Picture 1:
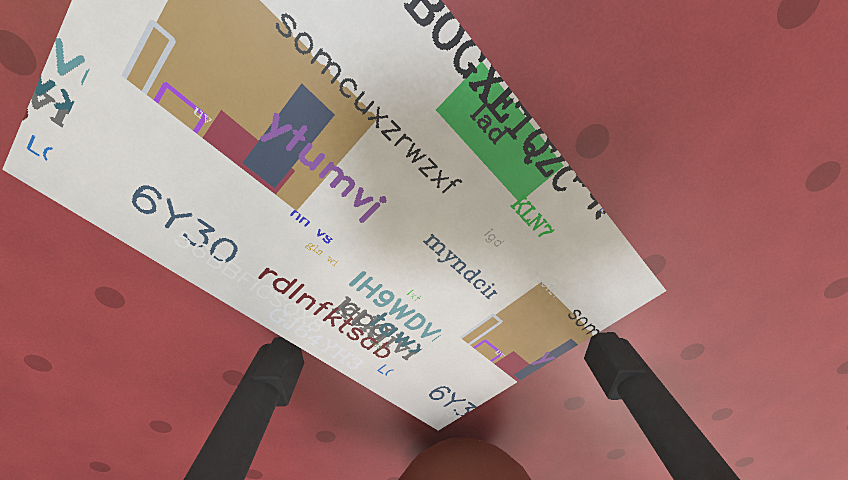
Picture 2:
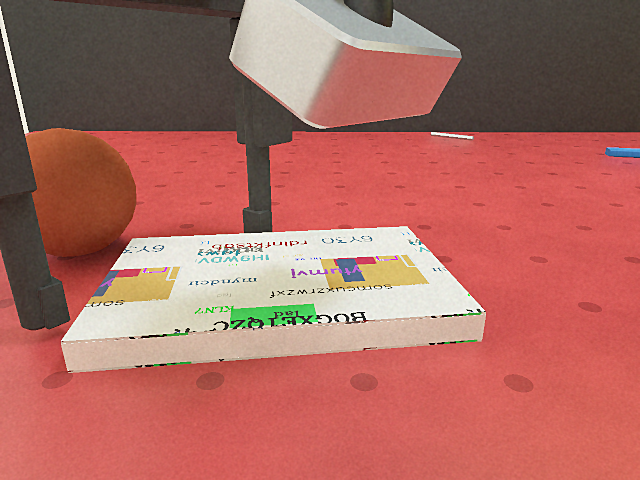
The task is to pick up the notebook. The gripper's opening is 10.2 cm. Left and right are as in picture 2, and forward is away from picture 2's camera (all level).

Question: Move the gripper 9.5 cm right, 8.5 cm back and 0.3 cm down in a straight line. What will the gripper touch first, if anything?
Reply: The notebook
